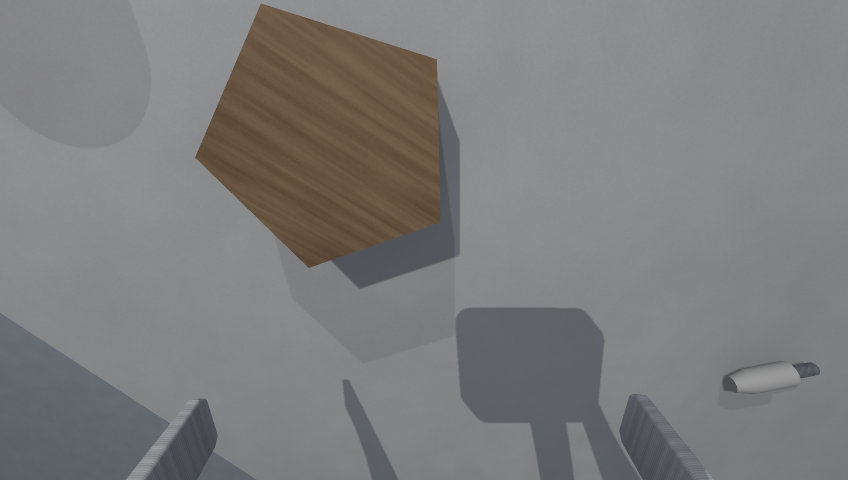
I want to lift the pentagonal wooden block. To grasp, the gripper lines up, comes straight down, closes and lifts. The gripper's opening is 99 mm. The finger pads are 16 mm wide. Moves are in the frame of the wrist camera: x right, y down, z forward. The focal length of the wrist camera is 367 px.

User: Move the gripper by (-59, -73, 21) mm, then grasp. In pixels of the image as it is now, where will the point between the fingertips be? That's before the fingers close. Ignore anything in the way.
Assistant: (222, 136)

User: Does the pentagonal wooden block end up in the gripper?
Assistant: No.

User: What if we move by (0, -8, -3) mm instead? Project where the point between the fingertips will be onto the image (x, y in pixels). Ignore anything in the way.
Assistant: (419, 386)

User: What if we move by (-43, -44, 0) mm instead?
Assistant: (241, 233)

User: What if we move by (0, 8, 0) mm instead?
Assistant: (419, 447)

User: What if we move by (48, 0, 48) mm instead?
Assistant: (550, 353)

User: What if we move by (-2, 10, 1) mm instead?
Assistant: (413, 453)

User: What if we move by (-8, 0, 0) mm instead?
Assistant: (388, 416)
